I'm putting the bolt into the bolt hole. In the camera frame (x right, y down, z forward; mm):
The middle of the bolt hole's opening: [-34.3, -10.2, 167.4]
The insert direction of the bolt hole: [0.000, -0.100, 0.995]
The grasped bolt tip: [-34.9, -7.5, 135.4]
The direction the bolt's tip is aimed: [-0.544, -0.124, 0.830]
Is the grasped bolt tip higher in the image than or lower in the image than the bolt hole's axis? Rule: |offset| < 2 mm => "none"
none
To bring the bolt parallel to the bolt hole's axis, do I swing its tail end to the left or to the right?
left
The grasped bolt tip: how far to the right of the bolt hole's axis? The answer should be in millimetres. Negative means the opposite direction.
-1
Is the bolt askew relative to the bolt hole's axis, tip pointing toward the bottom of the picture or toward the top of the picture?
up
